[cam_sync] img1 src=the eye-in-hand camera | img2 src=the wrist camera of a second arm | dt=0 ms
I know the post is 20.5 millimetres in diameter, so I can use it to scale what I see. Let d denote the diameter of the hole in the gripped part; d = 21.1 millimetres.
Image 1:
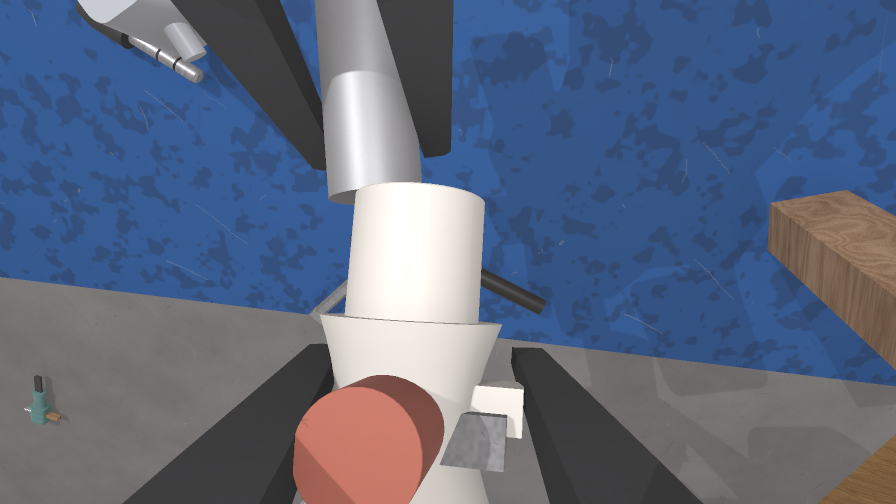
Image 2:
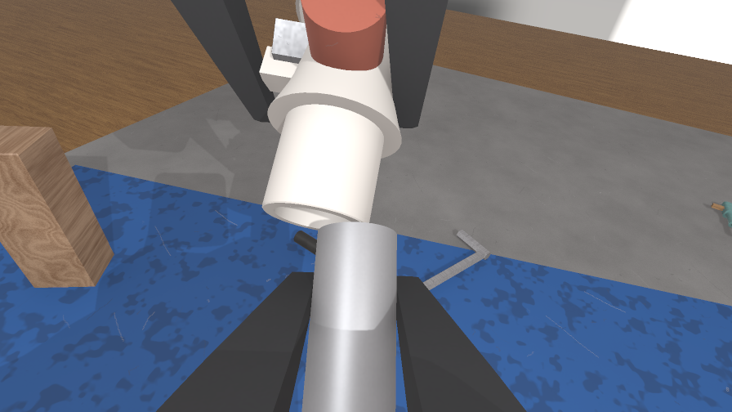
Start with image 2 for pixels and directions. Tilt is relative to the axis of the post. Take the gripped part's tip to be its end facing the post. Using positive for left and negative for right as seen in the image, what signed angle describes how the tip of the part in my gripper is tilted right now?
7°
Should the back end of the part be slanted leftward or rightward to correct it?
It should be slanted leftward.
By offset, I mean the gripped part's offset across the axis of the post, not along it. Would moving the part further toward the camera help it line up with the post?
No
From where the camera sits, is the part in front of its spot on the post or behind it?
in front
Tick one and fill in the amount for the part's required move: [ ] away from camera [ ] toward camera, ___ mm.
Away from camera, 2.9 mm
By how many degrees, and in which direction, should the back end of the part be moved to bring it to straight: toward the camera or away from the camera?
6°, away from the camera
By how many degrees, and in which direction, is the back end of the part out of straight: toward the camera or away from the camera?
6°, toward the camera
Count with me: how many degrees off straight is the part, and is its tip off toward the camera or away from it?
6 degrees, away from the camera.
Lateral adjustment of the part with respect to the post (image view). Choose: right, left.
Right
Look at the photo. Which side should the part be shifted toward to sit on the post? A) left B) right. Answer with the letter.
B
